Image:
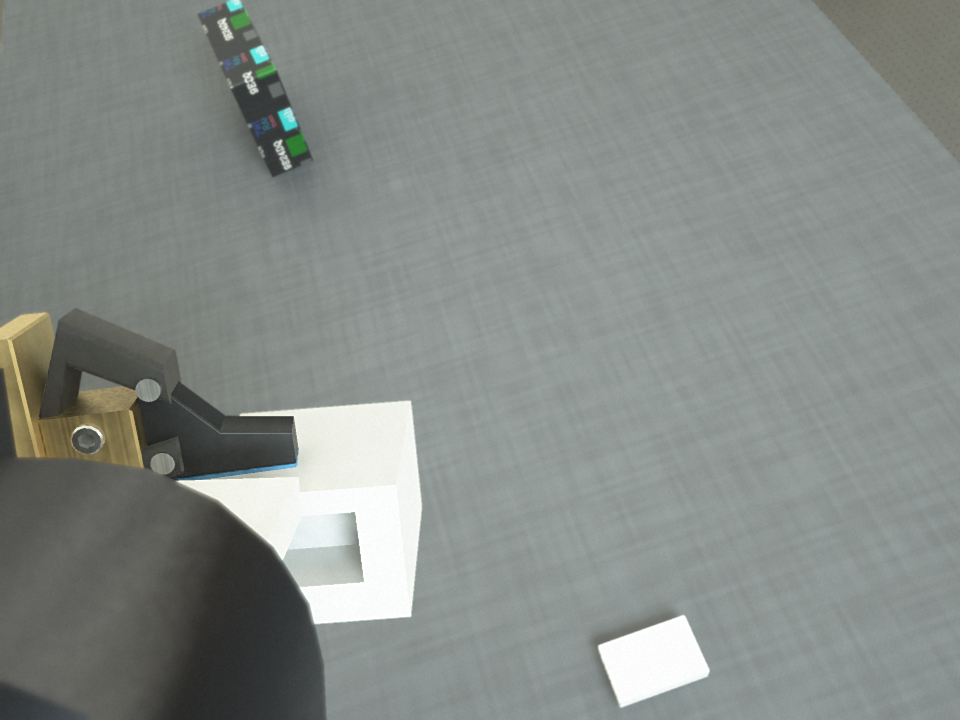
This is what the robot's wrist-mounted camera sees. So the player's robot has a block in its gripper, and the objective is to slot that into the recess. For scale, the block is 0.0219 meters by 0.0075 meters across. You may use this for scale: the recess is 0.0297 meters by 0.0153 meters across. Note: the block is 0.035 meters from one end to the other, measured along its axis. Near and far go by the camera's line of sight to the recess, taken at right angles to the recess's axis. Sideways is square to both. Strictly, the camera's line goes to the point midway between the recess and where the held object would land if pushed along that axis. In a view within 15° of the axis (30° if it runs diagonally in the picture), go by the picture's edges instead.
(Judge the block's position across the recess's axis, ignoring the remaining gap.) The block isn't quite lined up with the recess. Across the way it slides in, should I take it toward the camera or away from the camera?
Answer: away
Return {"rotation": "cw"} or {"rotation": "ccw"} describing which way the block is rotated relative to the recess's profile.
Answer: {"rotation": "cw"}
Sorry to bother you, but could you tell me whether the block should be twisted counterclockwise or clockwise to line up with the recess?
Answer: Counterclockwise
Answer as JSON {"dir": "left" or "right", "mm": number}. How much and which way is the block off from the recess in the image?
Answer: {"dir": "left", "mm": 11.8}
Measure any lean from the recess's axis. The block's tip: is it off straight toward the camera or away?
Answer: Away, by 2°.
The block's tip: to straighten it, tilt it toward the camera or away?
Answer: Toward, by 2°.
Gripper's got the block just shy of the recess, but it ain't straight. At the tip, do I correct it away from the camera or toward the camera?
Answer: Toward
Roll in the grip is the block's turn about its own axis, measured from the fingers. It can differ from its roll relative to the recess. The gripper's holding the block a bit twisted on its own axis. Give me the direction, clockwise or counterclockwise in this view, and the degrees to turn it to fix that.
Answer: Clockwise, 2°
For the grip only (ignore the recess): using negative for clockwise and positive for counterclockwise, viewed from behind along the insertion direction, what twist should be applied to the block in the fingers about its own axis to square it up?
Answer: -2°
